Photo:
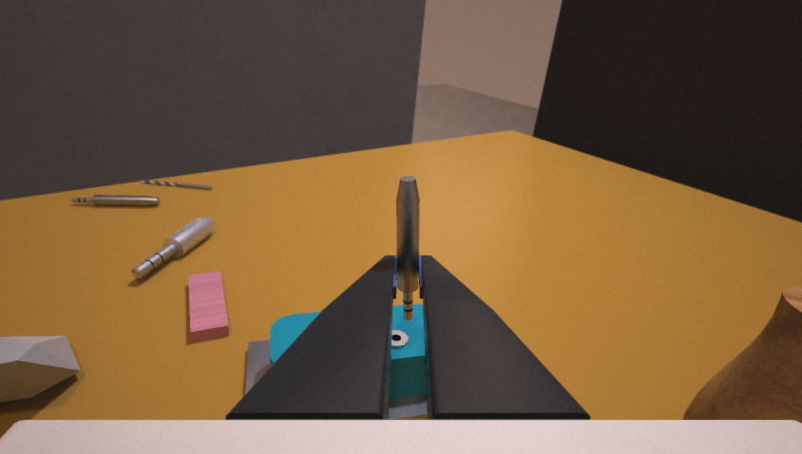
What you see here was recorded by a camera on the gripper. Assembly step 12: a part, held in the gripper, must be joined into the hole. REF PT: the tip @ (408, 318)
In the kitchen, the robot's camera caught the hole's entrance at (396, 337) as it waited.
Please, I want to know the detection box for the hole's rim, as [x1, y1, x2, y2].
[391, 334, 401, 341]
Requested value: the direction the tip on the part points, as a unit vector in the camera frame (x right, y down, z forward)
[0.00, 0.90, 0.44]
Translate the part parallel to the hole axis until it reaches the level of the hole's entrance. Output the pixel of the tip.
(404, 352)
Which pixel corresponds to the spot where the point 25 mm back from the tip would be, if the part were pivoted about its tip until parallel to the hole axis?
(414, 259)
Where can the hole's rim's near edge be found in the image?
(395, 341)
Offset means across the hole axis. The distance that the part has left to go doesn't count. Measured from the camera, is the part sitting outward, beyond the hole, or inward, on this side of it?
Inward
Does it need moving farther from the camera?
Yes.
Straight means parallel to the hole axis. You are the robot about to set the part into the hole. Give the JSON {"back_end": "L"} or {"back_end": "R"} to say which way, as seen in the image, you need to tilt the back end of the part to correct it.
{"back_end": "R"}
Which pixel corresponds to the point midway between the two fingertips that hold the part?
(408, 260)
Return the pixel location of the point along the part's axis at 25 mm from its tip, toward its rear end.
(408, 259)
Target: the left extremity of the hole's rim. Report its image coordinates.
(391, 337)
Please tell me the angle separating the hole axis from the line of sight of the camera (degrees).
50
